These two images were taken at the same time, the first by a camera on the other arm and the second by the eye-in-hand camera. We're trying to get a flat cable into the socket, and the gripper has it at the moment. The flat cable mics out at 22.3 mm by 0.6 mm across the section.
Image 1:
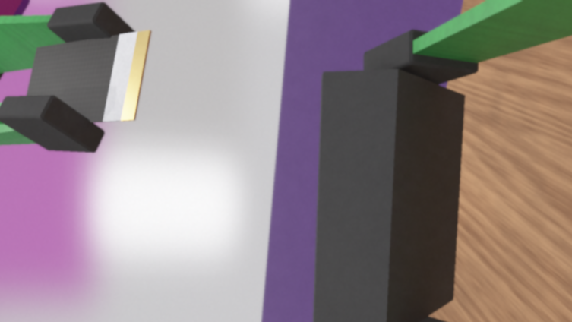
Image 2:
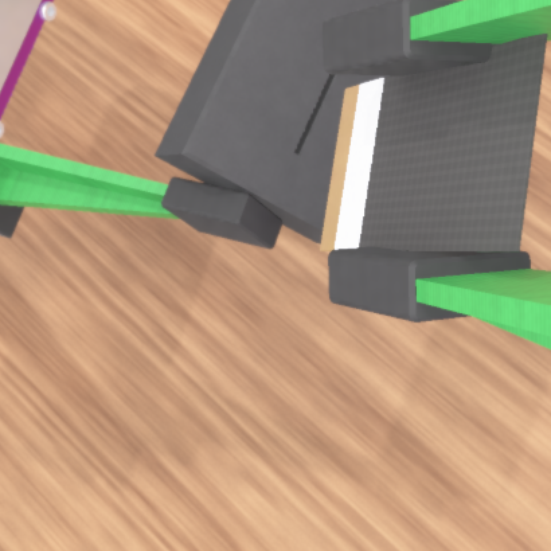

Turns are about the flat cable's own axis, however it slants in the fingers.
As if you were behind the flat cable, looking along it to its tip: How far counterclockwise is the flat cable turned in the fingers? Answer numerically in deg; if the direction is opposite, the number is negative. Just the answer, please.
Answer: -14
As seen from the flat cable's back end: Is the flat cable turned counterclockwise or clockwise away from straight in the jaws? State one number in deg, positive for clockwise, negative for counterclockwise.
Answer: 14
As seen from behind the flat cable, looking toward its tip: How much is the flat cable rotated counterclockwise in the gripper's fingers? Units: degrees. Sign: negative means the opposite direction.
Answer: -14
